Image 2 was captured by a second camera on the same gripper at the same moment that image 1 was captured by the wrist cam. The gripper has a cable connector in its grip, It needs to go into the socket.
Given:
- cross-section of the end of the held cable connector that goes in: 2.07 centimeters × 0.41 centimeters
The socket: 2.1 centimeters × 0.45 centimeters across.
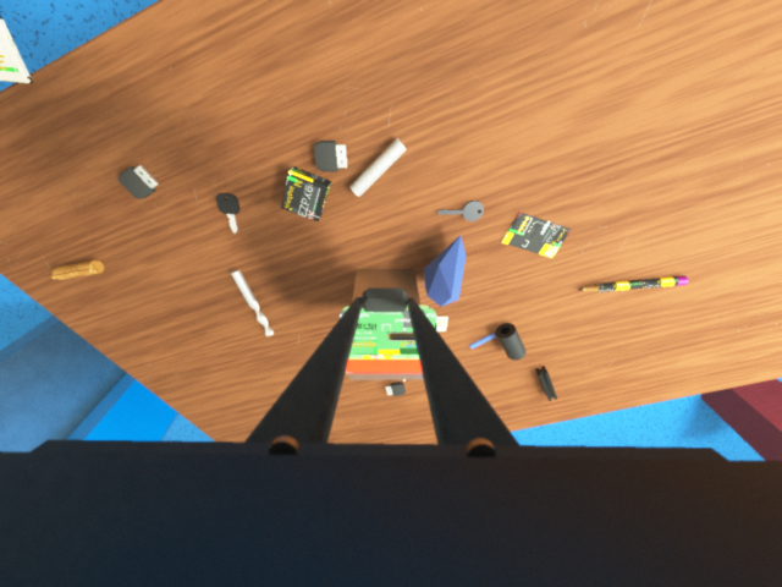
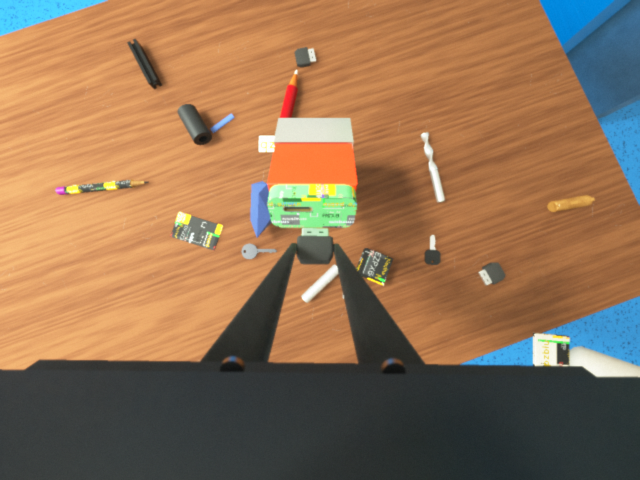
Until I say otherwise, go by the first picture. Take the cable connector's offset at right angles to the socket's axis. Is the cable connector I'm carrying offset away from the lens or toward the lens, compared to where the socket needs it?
It's offset away from the lens.

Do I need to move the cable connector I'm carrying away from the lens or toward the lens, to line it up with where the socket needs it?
I need to move it toward the lens.

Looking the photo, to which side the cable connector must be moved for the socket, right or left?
Right

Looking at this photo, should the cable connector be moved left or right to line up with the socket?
It should be moved right.
